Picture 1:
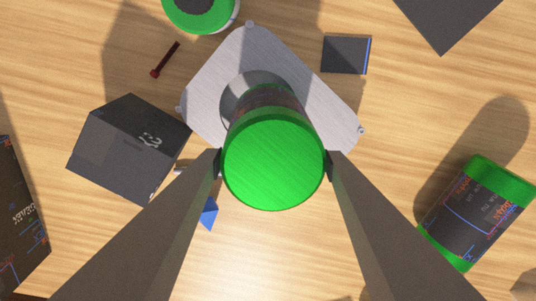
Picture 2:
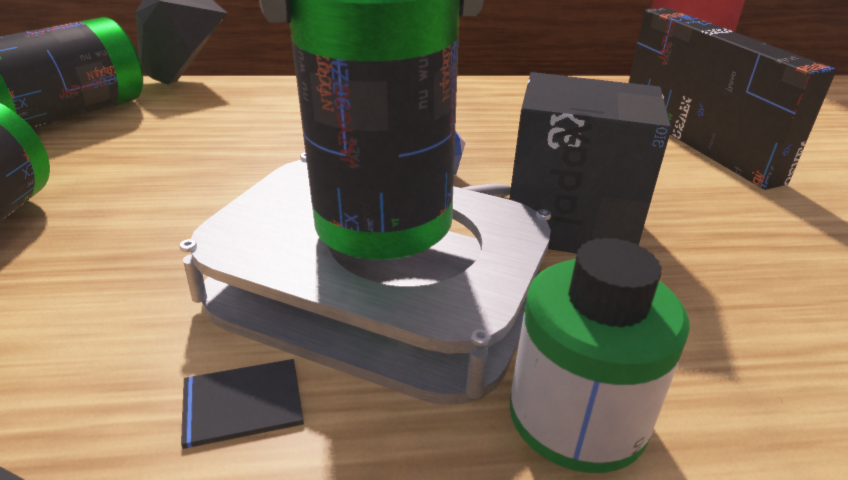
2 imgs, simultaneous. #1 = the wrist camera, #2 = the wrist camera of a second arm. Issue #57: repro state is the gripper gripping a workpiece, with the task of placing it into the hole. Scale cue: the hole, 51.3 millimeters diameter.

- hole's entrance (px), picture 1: [258, 110]
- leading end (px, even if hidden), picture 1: [268, 118]
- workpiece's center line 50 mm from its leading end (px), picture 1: [271, 144]
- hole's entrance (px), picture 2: [405, 237]
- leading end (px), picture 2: [383, 222]
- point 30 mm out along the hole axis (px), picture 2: [407, 156]
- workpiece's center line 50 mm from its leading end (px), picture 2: [377, 76]
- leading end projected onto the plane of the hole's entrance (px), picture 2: [383, 233]
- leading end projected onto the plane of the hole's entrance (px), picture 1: [268, 116]
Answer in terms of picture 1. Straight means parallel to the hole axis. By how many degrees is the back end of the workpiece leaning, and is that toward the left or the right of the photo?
2.0°, toward the right.
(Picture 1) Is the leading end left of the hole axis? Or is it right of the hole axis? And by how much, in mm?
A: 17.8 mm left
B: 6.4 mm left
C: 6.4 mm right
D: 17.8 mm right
C
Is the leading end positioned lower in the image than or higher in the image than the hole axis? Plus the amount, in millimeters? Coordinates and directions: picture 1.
lower, 4.2 mm
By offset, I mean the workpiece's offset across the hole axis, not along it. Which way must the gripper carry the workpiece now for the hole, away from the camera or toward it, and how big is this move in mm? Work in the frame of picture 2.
Toward the camera, 2.1 mm.
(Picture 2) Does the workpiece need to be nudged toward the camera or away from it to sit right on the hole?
Toward it
